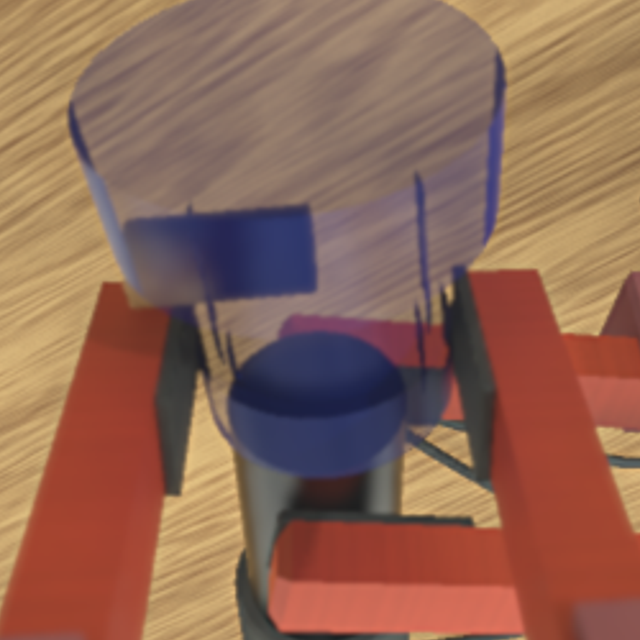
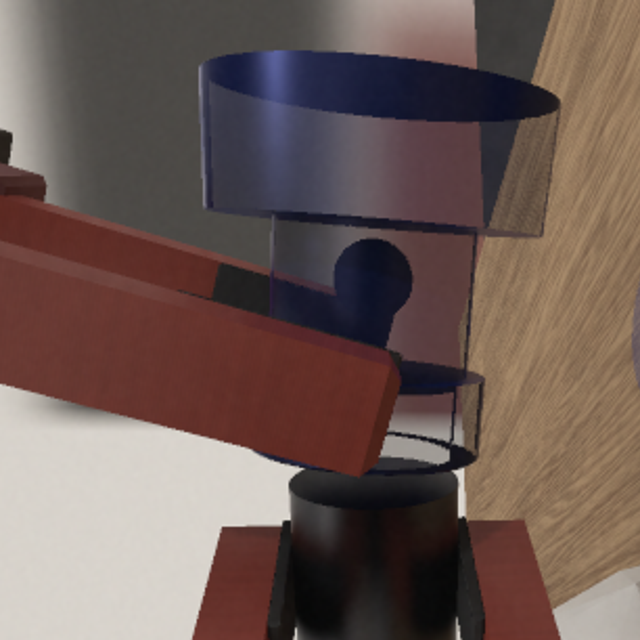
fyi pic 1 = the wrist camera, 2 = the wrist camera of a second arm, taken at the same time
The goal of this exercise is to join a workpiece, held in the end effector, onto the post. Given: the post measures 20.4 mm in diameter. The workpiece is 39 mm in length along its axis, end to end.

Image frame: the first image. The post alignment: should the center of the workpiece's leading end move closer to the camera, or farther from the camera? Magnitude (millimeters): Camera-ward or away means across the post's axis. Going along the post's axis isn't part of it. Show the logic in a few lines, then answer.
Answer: The first image: leading end at (332, 381), post at (317, 398)
The second image: leading end at (364, 449), post at (374, 480)
Let g be the gap along the axis, d the offset away from the first image's camera, and s the offset to the right in the first image
s ≈ 1.7 mm
In the first image it looks 1.8 mm out along the axis: 0.61 g + 0.79 d - 0.01 s = 1.8
In the second image it looks 3.7 mm out along the axis: 0.95 g - 0.31 s = 3.7
Solving: g = 4.4 mm, d = -1.1 mm
=> 1.1 mm farther

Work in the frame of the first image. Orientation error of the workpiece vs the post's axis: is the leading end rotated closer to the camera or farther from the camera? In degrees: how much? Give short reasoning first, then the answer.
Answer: Leading end at (332, 381)
30 mm back along its center line: (300, 161)
If it were straight, that would be at (326, 175)
The difference has a component of 16.4 px farther from the camera
At about 7.13 px/mm, that's 16.4 / 7.13 = 2.3 mm
Its tail end leans asin(2.3 / 30) = 4° that way, so its leading end points closer to the camera
=> 4° closer

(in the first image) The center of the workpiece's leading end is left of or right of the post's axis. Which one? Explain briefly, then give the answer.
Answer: Leading end at (332, 381), post at (317, 398)
Gap along the axis ≈ 4.4 mm
Pushed straight on, it lands at (332, 405)
Its miss has a component of 14.8 px right
Scale that way ≈ 8.88 px/mm
Offset = 14.8 / 8.88 = 1.7 mm
=> right
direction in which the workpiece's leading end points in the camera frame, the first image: [0.04, 0.75, 0.66]
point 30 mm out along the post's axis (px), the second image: (368, 220)
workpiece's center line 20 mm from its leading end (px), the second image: (373, 273)
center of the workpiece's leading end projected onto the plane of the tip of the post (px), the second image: (364, 485)
